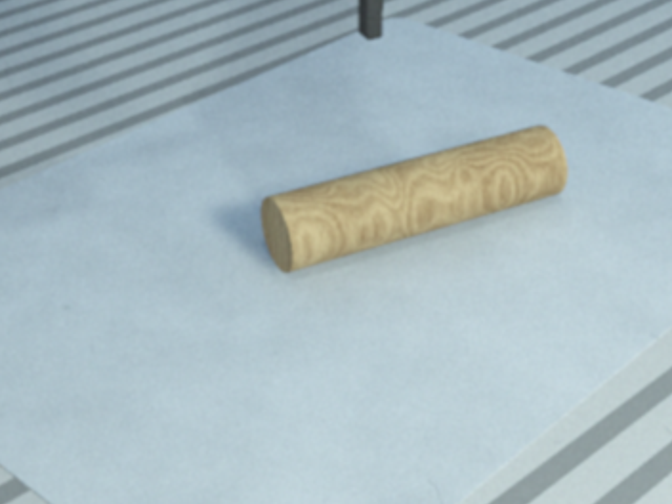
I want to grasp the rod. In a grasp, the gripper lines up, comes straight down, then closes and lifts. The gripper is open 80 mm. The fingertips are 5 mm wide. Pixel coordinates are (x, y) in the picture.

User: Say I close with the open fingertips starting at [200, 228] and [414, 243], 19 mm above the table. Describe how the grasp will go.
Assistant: It slips out as the fingers close.
